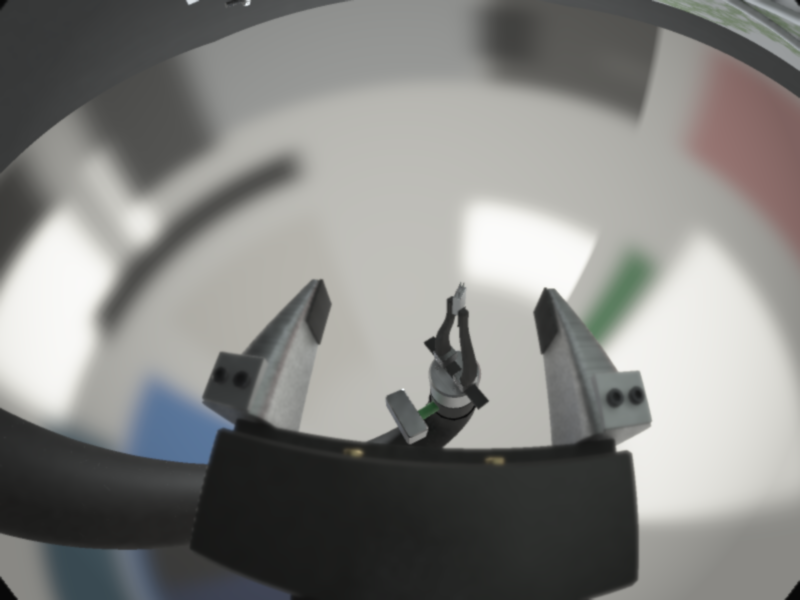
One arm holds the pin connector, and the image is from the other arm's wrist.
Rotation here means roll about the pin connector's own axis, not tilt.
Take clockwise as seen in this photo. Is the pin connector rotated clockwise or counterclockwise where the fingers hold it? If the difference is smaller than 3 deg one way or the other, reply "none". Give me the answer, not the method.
counterclockwise

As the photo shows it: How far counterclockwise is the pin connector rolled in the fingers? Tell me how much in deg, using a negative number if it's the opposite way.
+30

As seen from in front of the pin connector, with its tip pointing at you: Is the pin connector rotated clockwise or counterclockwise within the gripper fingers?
counterclockwise

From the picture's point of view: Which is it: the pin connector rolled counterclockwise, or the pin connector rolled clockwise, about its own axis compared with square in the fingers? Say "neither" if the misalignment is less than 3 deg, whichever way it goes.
counterclockwise
